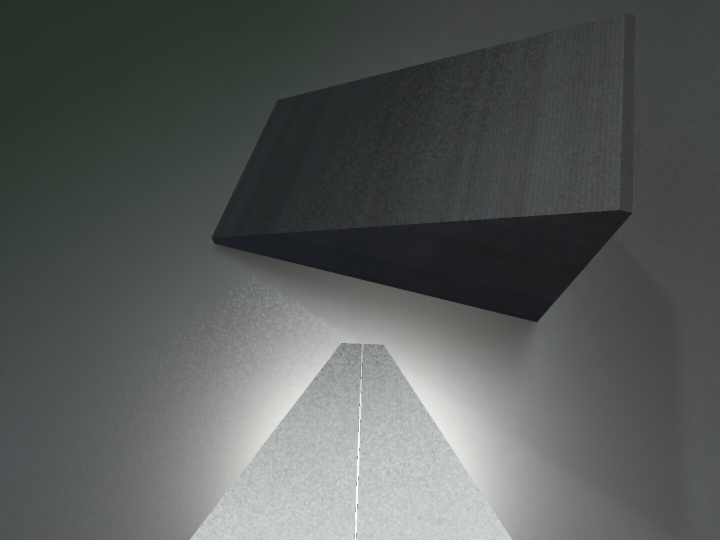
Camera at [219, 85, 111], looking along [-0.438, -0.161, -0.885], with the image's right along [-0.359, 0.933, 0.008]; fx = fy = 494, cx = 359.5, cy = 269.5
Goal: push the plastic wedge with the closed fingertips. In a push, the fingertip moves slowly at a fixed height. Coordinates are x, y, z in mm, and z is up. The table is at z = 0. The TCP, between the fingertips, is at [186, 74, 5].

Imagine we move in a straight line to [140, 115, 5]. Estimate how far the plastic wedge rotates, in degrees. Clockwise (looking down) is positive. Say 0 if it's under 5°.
-24
